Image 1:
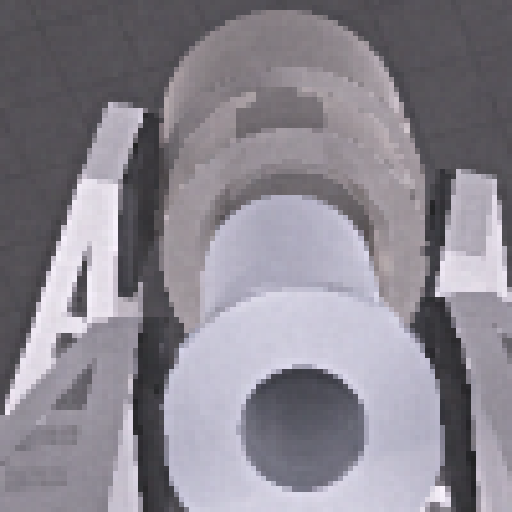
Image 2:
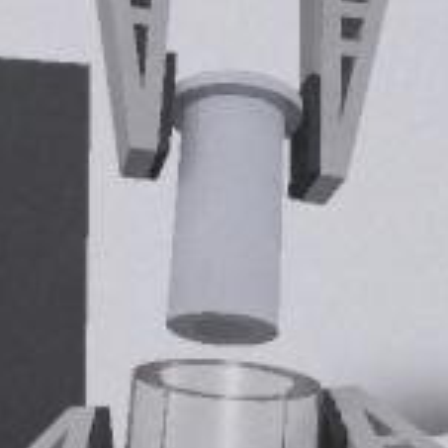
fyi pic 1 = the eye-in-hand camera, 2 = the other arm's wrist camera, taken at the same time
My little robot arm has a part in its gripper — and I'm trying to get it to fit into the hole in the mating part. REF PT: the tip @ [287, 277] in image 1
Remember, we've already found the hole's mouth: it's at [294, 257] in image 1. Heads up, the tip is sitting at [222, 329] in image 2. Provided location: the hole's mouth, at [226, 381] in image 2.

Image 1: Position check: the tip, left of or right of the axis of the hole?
Left
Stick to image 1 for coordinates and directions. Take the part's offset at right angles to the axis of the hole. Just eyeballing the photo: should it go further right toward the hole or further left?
It should go further right.
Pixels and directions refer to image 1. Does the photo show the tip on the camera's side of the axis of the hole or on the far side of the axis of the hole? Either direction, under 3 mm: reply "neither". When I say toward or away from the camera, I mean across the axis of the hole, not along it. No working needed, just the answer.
neither
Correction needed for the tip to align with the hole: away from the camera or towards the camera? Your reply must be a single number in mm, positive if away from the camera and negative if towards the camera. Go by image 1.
0.7
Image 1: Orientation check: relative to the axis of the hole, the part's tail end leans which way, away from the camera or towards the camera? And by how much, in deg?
3° towards
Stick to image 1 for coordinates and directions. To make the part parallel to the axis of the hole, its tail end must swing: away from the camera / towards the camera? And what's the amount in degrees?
3° away
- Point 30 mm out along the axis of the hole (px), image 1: [308, 402]
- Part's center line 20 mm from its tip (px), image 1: [296, 362]
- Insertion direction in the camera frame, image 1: [0.02, -0.11, 0.99]
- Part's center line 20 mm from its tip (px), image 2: [229, 185]
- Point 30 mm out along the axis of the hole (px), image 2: [238, 158]
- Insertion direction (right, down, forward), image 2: [-0.10, 0.89, -0.44]
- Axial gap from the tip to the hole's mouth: 6.5 mm
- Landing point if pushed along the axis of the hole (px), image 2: [219, 381]
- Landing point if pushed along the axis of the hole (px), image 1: [285, 250]
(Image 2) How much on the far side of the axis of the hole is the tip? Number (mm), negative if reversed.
0.5
